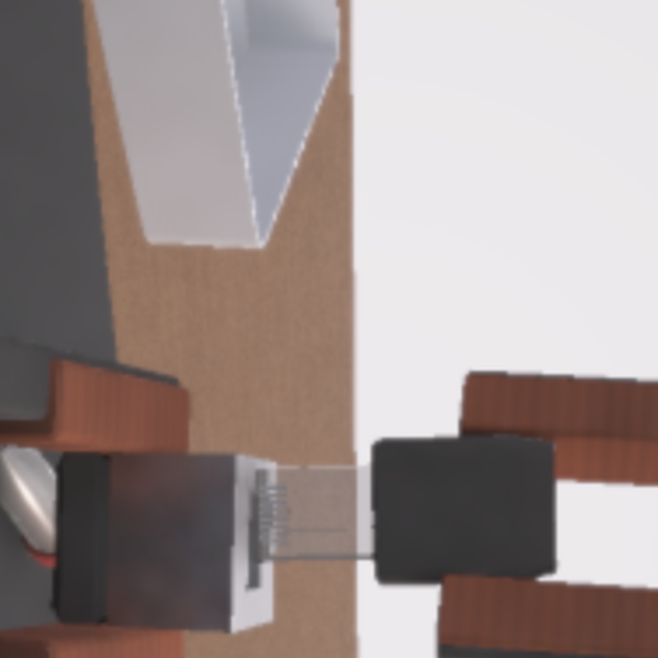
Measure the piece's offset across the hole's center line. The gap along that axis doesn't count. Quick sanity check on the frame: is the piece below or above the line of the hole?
Above
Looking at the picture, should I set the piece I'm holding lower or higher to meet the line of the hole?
lower
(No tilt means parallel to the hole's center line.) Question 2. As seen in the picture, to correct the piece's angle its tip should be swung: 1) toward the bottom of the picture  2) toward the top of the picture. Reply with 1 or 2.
2
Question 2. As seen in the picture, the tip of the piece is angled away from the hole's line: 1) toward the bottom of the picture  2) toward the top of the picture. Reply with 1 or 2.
1
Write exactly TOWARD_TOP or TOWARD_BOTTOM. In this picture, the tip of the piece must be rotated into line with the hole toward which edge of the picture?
TOWARD_TOP
